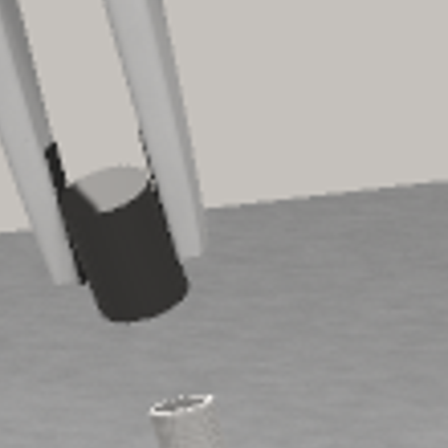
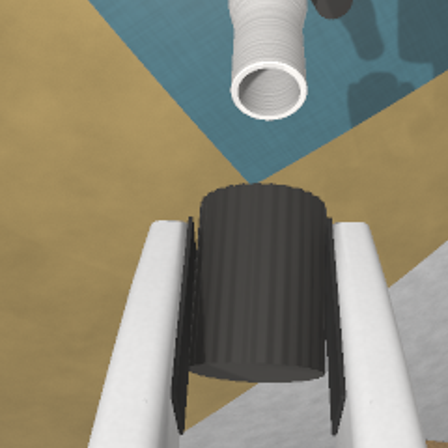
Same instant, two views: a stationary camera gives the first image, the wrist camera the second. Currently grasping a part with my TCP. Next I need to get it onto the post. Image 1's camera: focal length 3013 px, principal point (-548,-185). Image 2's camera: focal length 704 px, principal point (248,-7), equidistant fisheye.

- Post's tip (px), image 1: (180,404)
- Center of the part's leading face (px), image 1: (143,297)
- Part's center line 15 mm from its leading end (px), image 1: (121,237)
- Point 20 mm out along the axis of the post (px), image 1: (156,313)
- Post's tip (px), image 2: (269,92)
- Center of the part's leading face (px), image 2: (263,208)
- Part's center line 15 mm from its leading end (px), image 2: (259,298)
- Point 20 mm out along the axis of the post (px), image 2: (269,171)
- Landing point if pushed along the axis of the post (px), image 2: (263,107)
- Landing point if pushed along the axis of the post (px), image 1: (174,408)

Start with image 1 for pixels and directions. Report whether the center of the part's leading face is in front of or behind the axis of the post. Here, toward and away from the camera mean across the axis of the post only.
In front

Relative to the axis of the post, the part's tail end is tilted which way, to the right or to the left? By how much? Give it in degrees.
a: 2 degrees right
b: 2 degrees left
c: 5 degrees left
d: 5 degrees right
c

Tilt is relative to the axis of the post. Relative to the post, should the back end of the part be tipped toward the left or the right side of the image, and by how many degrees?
Toward the right side, 5 degrees

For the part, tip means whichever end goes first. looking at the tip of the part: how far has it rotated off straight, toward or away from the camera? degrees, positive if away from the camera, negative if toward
+19°

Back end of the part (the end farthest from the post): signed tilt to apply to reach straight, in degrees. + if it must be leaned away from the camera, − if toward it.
19°

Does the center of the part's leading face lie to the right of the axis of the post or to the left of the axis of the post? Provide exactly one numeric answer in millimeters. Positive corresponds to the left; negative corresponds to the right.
1.6

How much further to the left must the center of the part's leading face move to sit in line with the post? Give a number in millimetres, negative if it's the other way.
-1.6

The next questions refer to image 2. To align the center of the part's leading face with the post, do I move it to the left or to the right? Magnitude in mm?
1.1 mm right

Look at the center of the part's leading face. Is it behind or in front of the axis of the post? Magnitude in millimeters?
3.7 mm behind

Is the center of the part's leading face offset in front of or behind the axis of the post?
Behind
